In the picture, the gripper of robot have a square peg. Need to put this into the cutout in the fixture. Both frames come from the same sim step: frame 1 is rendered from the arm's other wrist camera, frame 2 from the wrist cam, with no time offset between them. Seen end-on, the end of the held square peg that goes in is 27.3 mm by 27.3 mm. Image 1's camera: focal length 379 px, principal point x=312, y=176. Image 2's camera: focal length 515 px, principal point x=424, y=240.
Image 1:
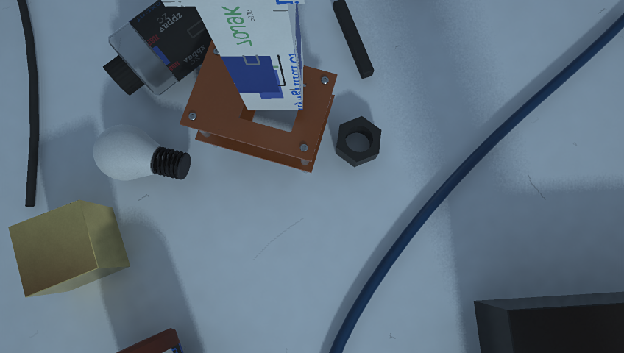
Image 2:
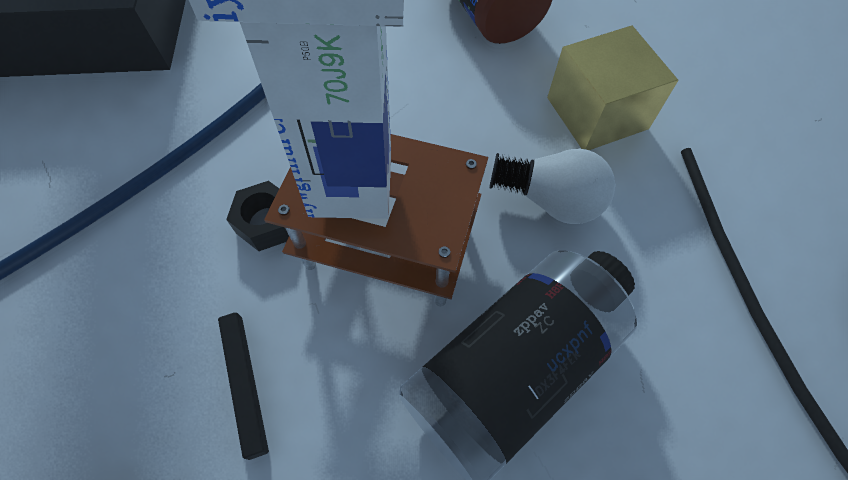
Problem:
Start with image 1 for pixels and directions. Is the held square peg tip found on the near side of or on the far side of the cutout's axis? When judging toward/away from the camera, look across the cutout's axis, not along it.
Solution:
Far side
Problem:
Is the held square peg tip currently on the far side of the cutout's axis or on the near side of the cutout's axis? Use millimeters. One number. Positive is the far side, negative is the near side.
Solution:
4
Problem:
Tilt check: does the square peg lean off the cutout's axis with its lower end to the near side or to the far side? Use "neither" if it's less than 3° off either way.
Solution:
neither
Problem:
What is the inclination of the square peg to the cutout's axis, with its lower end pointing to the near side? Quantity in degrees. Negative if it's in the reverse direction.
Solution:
1
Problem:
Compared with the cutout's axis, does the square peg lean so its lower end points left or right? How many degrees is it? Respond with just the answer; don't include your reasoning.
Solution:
Right, 2°
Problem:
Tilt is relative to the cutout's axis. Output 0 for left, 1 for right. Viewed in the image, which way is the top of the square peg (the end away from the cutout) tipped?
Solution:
0
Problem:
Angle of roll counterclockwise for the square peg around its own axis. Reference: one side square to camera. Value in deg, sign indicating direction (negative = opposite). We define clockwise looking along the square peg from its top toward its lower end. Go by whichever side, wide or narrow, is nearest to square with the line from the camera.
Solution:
-16
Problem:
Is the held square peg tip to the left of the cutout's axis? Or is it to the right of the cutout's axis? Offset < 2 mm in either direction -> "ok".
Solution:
Right
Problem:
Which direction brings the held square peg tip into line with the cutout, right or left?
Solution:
Left
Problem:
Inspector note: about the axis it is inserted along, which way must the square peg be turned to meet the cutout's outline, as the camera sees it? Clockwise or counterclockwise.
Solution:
clockwise
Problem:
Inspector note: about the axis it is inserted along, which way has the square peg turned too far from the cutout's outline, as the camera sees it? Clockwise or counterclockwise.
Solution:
counterclockwise
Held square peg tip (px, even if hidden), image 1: x=276, y=85
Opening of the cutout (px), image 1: x=272, y=100
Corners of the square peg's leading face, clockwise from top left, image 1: x=251, y=62, x=302, y=61, x=301, y=109, x=249, y=109
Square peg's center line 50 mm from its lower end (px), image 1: x=259, y=25
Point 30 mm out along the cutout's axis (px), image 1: x=266, y=73
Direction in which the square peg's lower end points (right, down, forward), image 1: [0.03, 0.22, 0.97]
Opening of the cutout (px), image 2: x=361, y=185
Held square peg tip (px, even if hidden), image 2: x=351, y=184
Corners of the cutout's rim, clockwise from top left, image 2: x=338, y=146, x=409, y=163, x=385, y=226, x=311, y=207
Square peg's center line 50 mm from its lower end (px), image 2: x=333, y=84
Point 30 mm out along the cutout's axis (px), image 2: x=350, y=133
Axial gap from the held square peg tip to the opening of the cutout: 8 mm
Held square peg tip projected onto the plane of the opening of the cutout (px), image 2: x=354, y=196
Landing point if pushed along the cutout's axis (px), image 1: x=277, y=91
